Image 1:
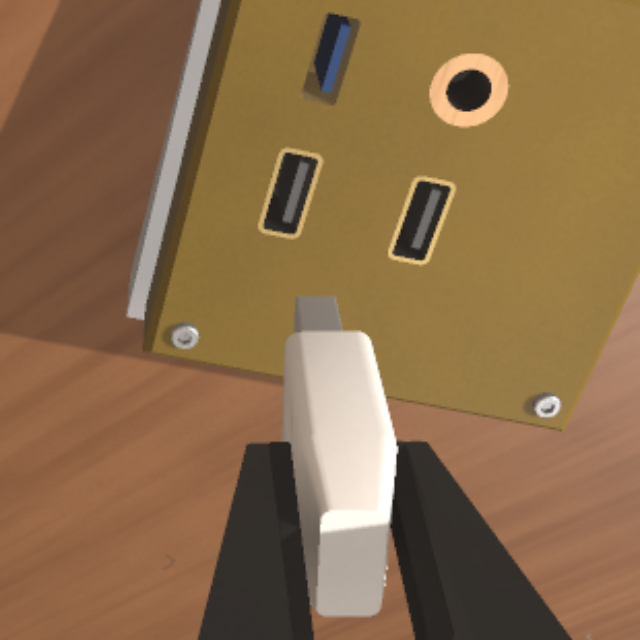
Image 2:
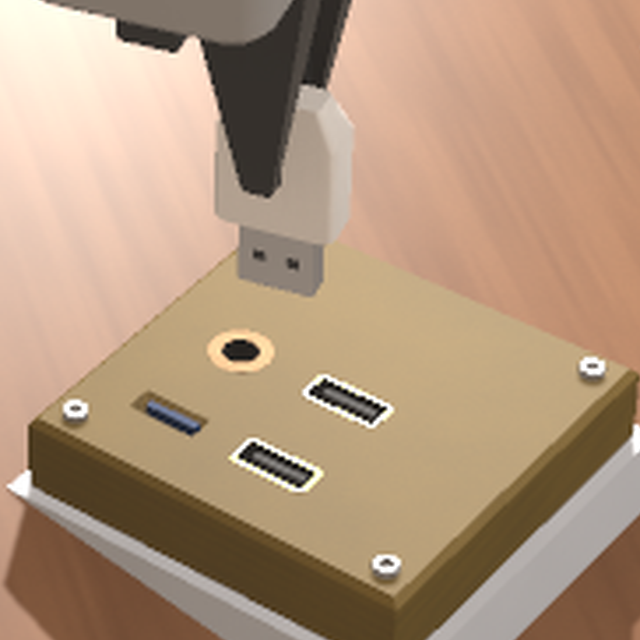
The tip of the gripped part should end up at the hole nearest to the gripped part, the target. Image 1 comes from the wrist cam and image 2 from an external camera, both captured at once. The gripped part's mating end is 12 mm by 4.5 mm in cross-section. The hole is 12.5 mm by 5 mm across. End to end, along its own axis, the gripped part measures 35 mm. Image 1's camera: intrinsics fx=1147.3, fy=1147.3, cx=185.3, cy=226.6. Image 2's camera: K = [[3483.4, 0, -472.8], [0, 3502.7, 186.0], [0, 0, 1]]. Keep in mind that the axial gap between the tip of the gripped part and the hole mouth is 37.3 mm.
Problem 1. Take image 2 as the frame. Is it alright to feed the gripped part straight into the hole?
Not yet. Roll the gripped part 14° clockwise, as seen from its tail end. Then slide it straight in.

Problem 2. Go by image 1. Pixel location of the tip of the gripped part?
(313, 340)

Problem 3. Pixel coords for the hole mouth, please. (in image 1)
(289, 194)

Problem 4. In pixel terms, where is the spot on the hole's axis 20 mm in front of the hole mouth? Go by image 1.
(302, 264)

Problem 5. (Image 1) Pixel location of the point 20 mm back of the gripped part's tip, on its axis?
(332, 453)

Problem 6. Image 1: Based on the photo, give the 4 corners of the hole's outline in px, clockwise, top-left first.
(284, 151), (318, 158), (295, 235), (261, 228)

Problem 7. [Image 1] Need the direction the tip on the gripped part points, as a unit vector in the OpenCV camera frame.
[0.00, -0.47, 0.88]

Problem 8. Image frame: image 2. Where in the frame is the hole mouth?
(276, 465)

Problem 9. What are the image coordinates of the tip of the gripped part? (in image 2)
(280, 280)

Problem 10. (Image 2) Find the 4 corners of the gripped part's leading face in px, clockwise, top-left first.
(248, 262), (323, 281), (312, 299), (236, 279)

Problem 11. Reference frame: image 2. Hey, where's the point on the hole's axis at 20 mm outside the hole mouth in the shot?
(278, 367)

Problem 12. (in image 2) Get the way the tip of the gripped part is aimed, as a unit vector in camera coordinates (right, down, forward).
[0.11, 0.80, 0.59]

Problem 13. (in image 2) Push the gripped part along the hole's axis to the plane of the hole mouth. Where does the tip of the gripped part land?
(275, 466)

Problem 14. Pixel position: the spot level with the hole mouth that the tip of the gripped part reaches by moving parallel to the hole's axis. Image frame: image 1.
(288, 193)
